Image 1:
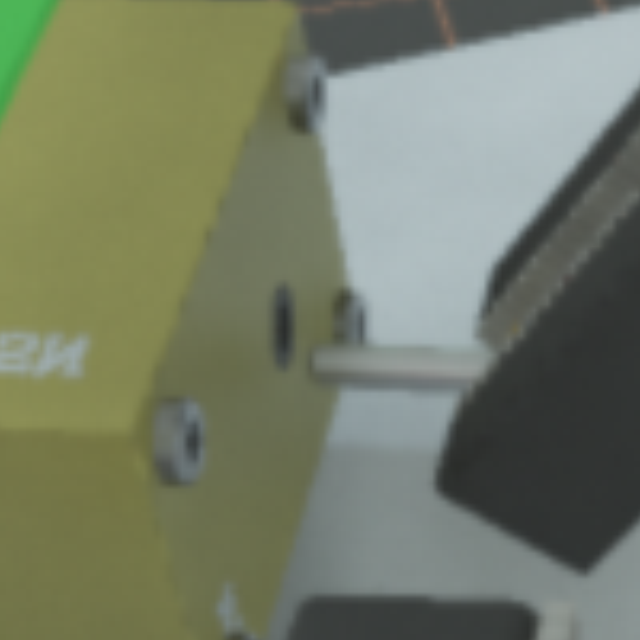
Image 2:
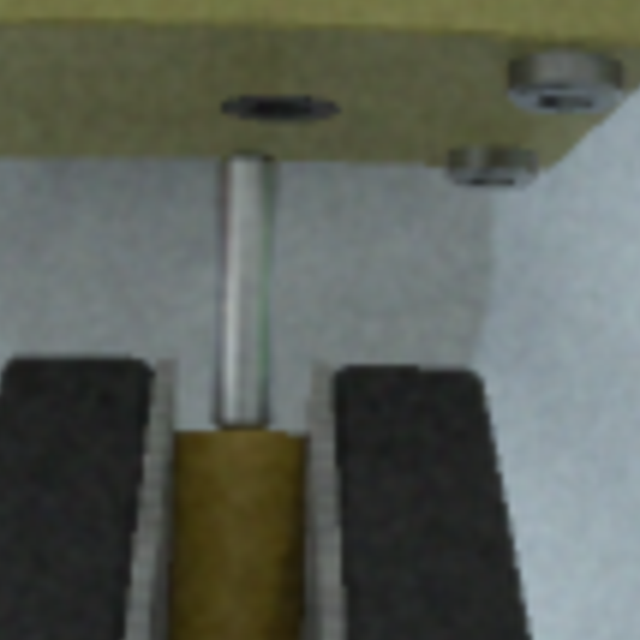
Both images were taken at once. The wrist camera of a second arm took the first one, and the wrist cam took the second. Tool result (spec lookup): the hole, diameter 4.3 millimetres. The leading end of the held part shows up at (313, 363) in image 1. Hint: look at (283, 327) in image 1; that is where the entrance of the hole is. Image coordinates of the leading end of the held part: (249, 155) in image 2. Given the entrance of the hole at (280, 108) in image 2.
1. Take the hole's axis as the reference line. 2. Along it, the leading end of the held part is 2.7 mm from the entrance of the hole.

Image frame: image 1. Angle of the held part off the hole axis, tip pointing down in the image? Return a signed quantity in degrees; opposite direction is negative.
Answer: 0

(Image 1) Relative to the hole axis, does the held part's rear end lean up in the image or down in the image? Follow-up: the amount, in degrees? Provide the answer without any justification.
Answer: 0 degrees

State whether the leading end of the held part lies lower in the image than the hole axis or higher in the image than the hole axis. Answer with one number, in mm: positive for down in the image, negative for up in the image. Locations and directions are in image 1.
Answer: 3.0

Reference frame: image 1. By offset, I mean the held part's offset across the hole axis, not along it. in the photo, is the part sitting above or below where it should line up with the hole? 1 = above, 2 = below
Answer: 2

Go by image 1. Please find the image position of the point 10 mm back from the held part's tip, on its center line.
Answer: (425, 369)

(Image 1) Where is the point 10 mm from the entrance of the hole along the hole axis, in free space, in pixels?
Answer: (395, 332)

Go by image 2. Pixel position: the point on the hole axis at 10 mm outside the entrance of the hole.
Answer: (277, 262)

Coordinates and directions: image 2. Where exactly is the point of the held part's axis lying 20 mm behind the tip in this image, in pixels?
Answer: (240, 462)

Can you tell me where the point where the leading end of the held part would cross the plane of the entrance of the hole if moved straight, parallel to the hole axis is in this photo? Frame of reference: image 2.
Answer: (250, 116)

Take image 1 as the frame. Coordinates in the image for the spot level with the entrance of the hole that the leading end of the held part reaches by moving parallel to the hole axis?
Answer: (283, 362)

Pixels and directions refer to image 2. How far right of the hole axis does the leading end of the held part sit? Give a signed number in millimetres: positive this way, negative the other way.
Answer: -1.9

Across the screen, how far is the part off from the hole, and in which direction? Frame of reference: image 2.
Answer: 1.9 mm to the left
